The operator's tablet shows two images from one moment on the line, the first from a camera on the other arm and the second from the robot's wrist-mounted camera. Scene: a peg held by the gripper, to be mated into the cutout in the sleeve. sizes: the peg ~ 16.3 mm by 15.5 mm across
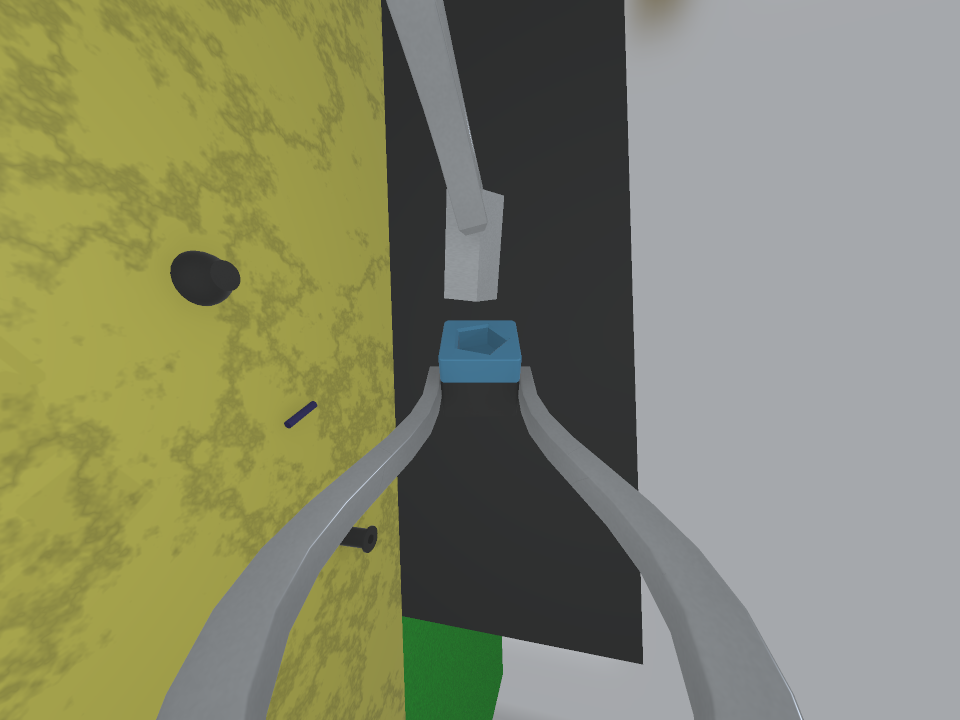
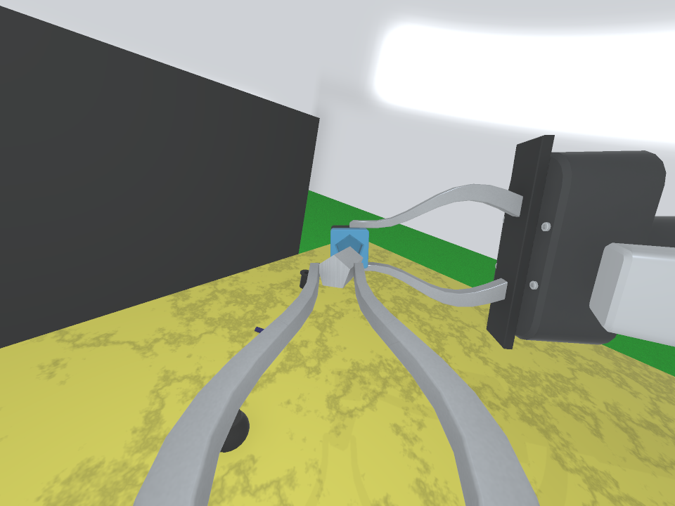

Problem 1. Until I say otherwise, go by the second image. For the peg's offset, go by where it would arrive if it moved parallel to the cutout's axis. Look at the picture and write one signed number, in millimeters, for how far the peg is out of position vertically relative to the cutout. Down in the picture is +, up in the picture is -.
+3 mm
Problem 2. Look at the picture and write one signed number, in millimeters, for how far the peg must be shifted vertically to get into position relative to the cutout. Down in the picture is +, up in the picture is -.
-3 mm
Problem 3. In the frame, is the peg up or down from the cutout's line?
It's down from the line in the frame.
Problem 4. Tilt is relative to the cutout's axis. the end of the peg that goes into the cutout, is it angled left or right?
right
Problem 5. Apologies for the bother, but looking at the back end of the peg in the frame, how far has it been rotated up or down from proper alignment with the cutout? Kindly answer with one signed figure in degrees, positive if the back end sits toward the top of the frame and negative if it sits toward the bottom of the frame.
+3°
